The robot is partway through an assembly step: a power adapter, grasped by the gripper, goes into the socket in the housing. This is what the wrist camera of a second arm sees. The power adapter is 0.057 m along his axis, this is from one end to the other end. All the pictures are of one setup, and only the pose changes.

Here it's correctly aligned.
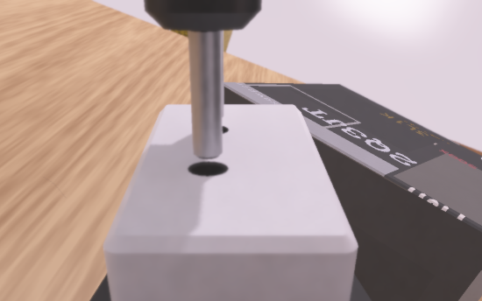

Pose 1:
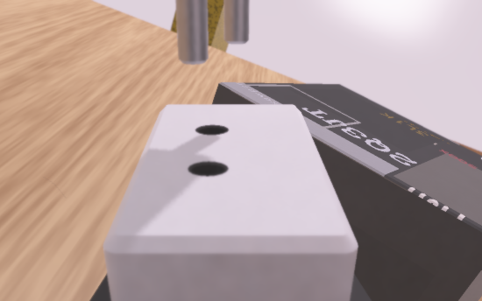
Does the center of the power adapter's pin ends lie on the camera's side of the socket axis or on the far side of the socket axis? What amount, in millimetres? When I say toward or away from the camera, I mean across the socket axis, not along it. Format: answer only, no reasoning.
far side, 6 mm
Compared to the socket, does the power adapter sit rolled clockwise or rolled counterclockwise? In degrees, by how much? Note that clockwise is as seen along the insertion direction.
clockwise, 20°
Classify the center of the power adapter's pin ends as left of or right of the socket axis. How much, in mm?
right, 1 mm
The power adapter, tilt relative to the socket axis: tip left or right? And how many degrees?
0°
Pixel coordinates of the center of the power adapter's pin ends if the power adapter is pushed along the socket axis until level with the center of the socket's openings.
(218, 136)

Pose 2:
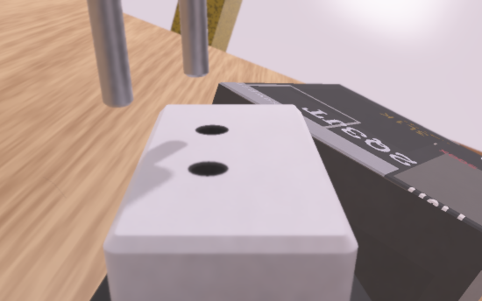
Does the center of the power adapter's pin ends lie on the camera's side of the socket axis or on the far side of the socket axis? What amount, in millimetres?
far side, 1 mm
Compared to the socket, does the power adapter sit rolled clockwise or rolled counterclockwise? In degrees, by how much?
clockwise, 33°
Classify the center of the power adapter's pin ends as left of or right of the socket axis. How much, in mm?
left, 8 mm
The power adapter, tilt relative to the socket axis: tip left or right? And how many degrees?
right, 1°
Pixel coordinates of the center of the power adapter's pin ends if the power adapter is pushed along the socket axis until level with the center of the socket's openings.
(165, 146)

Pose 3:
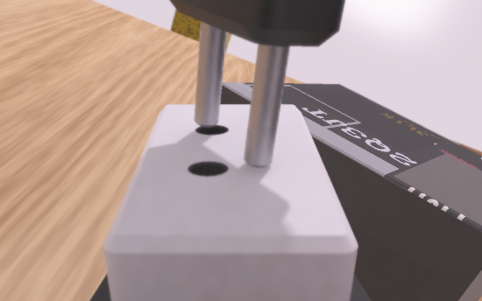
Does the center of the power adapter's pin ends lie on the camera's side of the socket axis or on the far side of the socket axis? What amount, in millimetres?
0 mm
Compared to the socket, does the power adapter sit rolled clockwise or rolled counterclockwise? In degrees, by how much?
counterclockwise, 27°
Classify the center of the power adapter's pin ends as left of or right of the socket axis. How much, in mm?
right, 3 mm
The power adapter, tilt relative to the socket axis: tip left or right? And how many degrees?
left, 6°
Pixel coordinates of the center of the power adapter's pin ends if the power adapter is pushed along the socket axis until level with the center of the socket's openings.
(229, 146)

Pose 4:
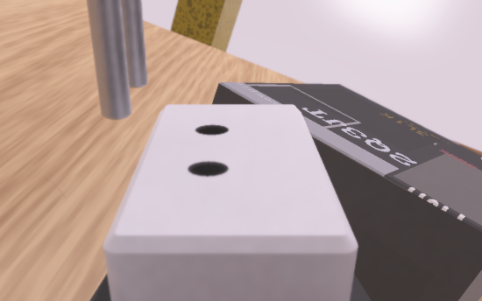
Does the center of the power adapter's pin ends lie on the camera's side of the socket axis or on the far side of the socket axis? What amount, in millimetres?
far side, 3 mm
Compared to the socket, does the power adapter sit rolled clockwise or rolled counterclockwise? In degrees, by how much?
counterclockwise, 1°
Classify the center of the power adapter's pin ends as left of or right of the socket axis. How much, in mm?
left, 13 mm
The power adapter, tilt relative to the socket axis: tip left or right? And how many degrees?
0°
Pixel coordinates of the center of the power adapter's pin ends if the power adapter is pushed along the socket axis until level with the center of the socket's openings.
(132, 144)

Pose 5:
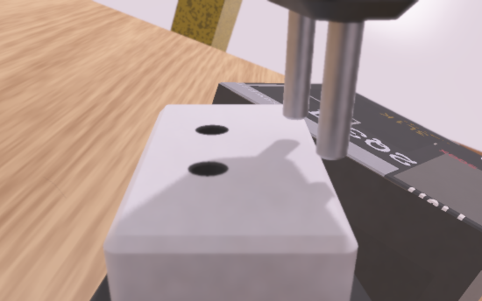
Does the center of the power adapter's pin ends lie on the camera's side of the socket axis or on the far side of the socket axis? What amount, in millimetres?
camera's side, 4 mm
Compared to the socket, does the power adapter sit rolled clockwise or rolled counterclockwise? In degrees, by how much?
counterclockwise, 9°
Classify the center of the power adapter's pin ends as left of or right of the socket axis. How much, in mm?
right, 16 mm
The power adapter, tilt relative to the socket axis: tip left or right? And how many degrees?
0°
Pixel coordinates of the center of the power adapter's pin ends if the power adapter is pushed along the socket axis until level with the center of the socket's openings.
(309, 156)

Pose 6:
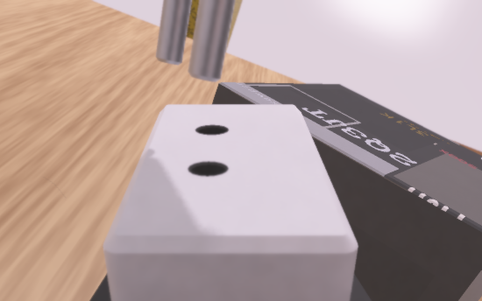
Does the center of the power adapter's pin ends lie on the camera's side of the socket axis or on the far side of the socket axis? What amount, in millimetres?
camera's side, 3 mm
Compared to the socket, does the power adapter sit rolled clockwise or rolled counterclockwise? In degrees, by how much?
counterclockwise, 20°
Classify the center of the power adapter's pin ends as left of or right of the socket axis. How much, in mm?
left, 4 mm
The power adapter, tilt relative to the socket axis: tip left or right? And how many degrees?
left, 12°
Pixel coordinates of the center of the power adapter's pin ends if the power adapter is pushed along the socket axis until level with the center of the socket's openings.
(188, 154)

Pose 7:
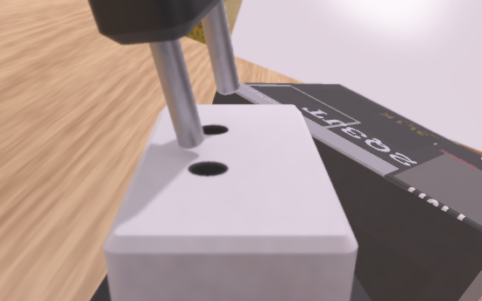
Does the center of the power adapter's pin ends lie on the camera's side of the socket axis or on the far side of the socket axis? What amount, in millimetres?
far side, 6 mm
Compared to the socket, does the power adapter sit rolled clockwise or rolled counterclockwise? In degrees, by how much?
clockwise, 19°
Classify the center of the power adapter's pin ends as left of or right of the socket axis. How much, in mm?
0 mm
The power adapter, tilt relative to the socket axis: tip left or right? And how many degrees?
right, 12°
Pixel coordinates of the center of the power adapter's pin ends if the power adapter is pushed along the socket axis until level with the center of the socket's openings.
(212, 135)
